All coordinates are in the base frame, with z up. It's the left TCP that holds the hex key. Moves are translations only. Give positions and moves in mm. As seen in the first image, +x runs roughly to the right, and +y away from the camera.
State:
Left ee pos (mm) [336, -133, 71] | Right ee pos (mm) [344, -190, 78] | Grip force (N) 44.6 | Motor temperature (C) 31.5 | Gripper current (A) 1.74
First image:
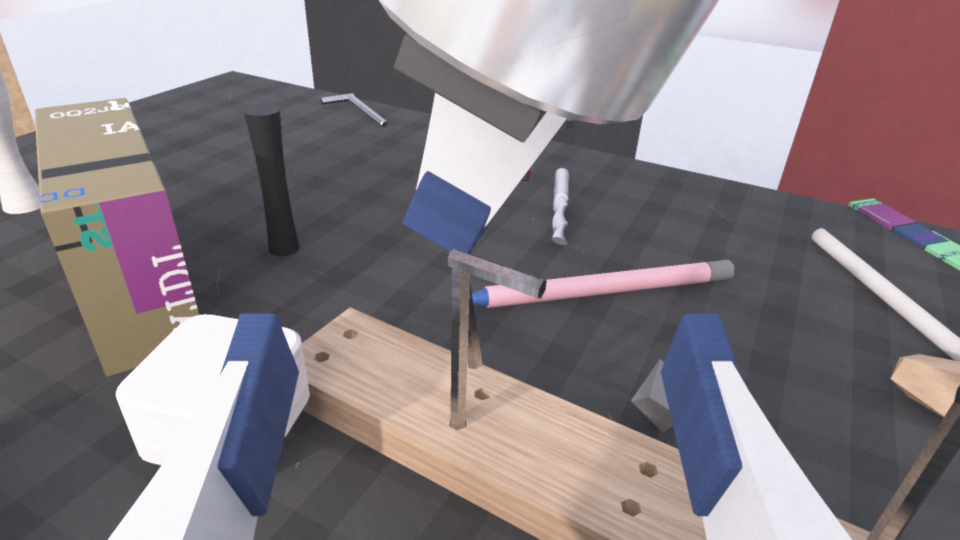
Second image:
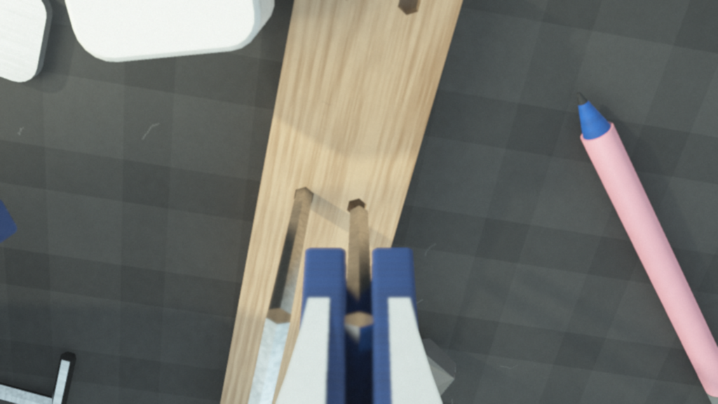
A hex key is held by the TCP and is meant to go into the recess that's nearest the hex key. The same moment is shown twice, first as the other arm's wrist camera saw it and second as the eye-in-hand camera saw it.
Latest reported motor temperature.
31.5 C
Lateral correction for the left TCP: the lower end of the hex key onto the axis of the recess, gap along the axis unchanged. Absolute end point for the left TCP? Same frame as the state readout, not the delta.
[339, -135, 71]
